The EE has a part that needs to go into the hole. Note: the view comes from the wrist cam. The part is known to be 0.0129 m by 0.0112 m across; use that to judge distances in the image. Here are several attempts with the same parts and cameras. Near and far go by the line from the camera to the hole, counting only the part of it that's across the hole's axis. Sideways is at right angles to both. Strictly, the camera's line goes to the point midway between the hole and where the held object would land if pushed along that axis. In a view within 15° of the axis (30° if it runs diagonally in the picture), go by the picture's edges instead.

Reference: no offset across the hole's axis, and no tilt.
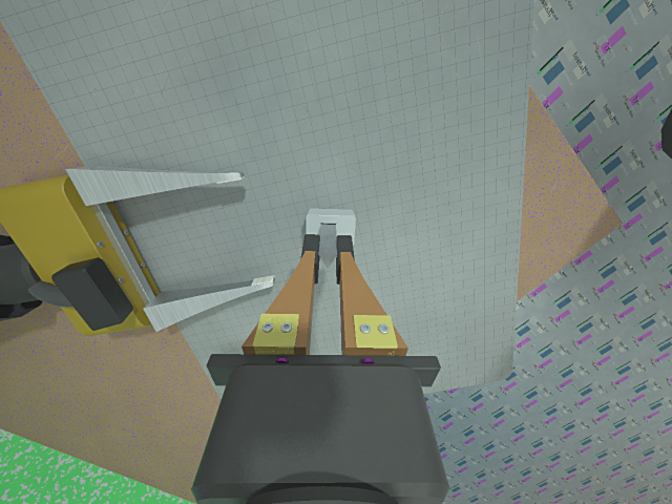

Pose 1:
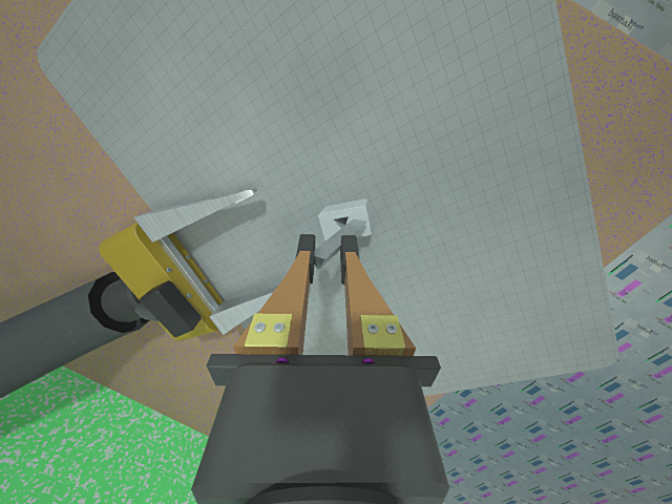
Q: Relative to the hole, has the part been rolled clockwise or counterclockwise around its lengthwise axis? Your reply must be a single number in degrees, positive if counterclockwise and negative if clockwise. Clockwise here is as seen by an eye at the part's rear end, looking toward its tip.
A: -13
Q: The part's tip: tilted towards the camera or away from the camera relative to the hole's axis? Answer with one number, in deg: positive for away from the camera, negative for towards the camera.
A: -12
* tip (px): [360, 224]
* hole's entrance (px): [341, 222]
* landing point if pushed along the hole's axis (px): [360, 221]

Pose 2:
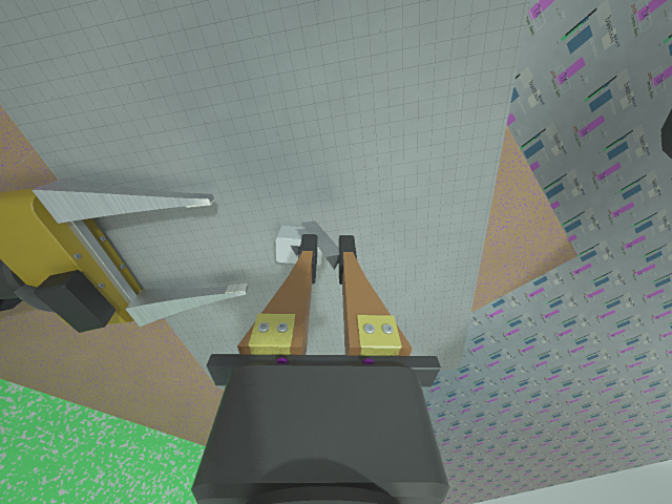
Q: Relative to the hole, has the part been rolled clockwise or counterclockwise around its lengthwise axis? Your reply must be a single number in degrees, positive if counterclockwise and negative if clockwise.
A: 4
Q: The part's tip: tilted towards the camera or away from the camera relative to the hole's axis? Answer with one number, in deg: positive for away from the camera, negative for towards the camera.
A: 11
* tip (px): [308, 225]
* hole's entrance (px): [296, 249]
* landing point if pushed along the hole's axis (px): [308, 224]

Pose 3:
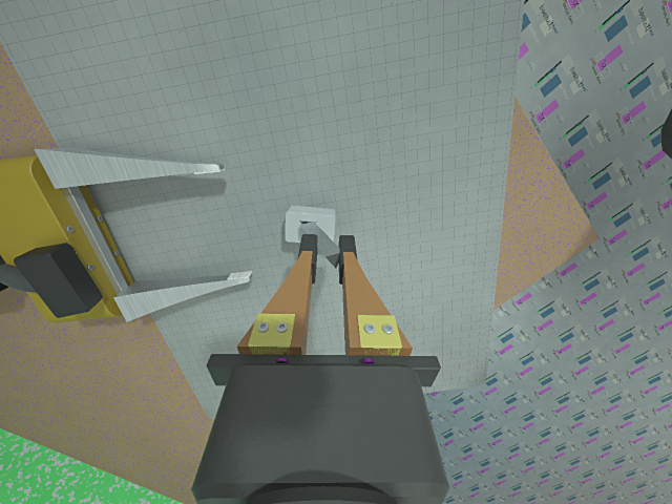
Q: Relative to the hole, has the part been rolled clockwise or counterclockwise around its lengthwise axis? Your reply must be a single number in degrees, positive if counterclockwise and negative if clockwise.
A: 12
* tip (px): [307, 227]
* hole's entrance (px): [307, 226]
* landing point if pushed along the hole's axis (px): [307, 226]

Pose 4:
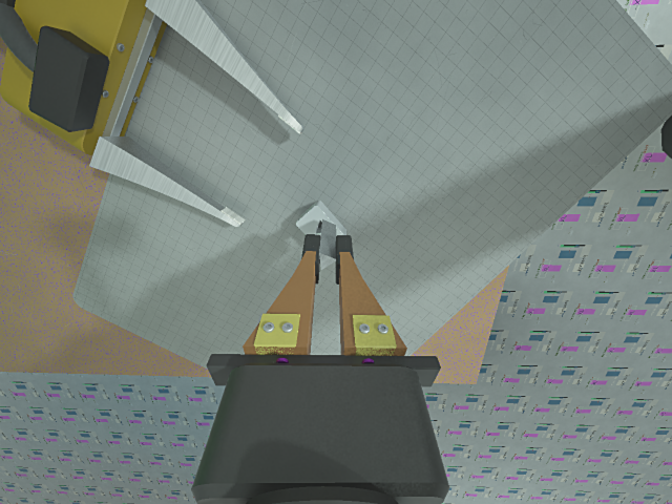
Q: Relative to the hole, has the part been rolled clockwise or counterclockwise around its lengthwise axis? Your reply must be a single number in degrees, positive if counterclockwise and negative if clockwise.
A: 24
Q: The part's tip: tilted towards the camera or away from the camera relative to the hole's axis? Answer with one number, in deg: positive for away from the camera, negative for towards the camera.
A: -2
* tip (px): [327, 225]
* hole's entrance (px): [321, 228]
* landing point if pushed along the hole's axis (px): [328, 222]

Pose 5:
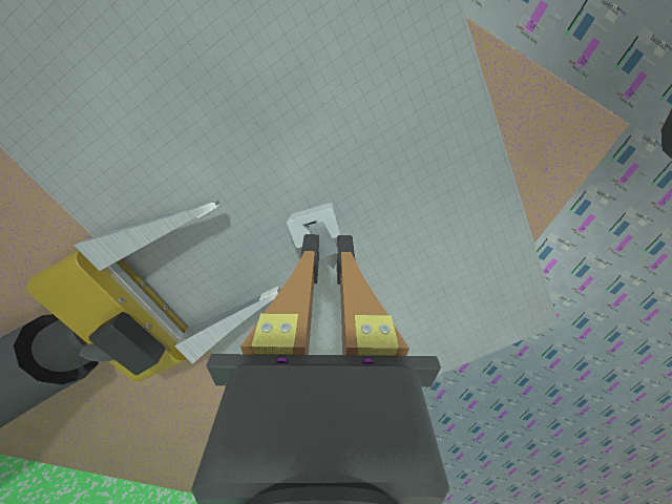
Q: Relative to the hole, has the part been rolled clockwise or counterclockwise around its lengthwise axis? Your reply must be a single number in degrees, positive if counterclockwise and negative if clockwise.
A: -5
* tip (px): [316, 227]
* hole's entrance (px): [310, 227]
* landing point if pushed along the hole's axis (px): [317, 224]

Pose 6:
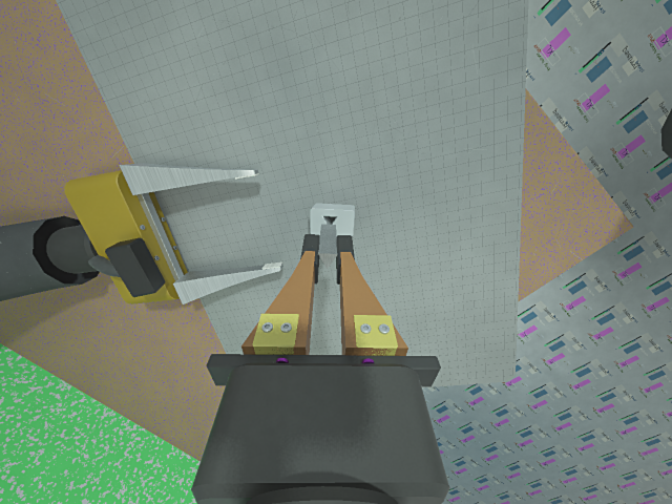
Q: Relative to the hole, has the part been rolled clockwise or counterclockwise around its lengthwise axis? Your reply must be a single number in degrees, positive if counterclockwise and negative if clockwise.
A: -2
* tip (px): [328, 228]
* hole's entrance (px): [329, 220]
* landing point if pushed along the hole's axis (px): [332, 220]
